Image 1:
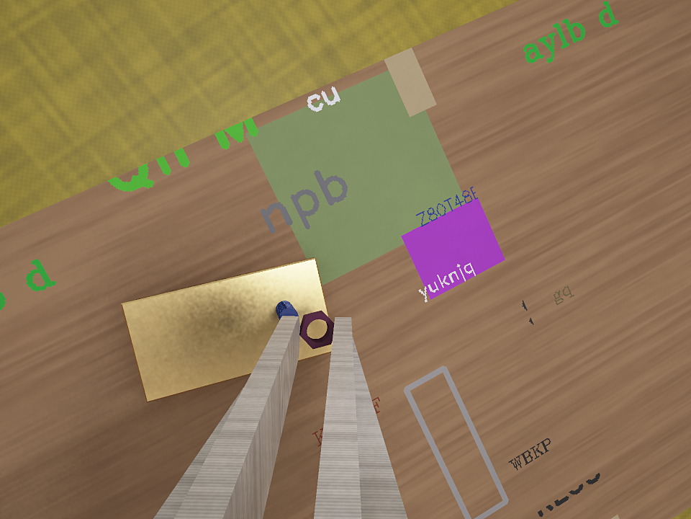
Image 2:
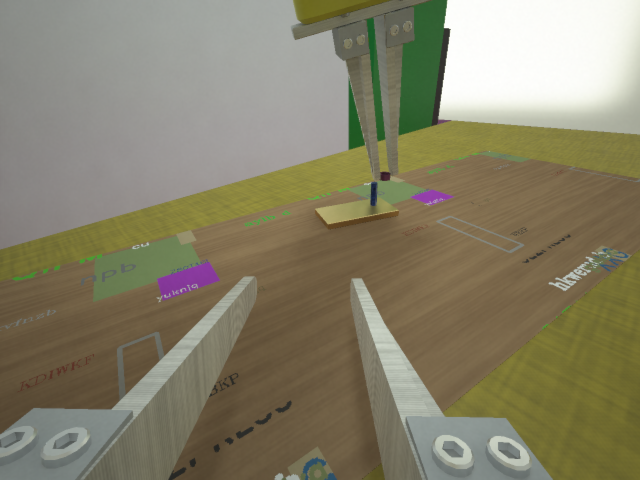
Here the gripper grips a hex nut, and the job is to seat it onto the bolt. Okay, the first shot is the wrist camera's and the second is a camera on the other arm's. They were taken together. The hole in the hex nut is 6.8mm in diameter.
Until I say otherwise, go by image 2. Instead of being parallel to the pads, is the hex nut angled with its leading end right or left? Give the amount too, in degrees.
Hard to tell from this view: probably between 23 deg left and 17 deg right. I'd look again from closer, or from another side.
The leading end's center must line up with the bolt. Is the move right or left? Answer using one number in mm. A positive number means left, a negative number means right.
8.2
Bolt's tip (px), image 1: [289, 317]
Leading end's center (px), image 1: [315, 327]
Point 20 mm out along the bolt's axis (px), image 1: [295, 328]
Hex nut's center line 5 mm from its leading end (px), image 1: [318, 330]
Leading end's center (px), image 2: [384, 179]
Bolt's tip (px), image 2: [374, 182]
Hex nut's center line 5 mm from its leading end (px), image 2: [384, 173]
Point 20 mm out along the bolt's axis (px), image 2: [375, 159]
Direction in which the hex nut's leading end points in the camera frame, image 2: [0.03, 0.86, 0.52]
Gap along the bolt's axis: 3.5 mm
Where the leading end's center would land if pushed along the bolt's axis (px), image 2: [384, 183]
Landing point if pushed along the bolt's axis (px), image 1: [314, 325]
